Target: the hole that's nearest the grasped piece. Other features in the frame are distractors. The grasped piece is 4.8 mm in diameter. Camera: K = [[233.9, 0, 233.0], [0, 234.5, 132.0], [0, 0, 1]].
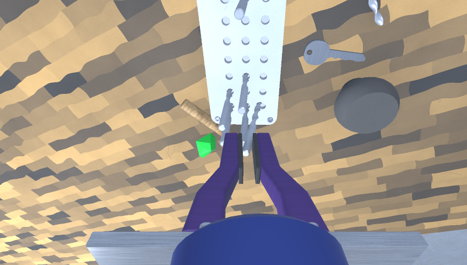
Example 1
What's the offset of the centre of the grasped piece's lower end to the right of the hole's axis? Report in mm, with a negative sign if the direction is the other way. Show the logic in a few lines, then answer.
Leading end at (259, 103), hole at (262, 106)
Gap along the axis ≈ 0.4 mm
Pushed straight in, it lands at (259, 103)
Its miss has a component of 3.4 px to the left
Scale that way ≈ 1.25 px/mm
Offset = 3.4 / 1.25 = 2.7 mm
Answer: -2.7

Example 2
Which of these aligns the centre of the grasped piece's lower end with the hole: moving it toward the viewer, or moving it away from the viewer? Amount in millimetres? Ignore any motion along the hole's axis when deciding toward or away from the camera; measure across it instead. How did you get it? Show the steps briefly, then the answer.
Leading end at (259, 103), hole at (262, 106)
Gap along the axis ≈ 0.4 mm
Pushed straight in, it lands at (259, 103)
Its miss has a component of 3.1 px toward the viewer
Scale that way ≈ 1.08 px/mm
Offset = 3.1 / 1.08 = 2.9 mm
Answer: 2.9 mm away

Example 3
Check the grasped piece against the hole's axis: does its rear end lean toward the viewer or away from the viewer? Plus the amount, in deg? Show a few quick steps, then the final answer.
Leading end at (259, 103)
50 mm back along its center line: (249, 139)
If it were straight, that would be at (258, 143)
The difference has a component of 3.8 px toward the viewer
At about 1.23 px/mm, that's 3.8 / 1.23 = 3.1 mm
Its rear end leans asin(3.1 / 50) = 4° that way, so its leading end points away from the viewer
Answer: 4° toward

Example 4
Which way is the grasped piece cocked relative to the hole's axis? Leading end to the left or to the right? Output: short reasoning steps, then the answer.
Leading end at (259, 103)
50 mm back along its center line: (249, 139)
If it were straight, that would be at (258, 143)
The difference has a component of 9.0 px to the left
At about 1.59 px/mm, that's 9.0 / 1.59 = 5.7 mm
Its rear end leans asin(5.7 / 50) = 7° that way, so its leading end points to the right
Answer: right

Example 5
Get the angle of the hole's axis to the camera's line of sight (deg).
31

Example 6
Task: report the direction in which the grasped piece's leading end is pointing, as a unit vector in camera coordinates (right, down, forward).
[0.21, -0.55, 0.81]

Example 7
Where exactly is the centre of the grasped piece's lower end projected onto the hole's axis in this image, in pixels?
(262, 106)
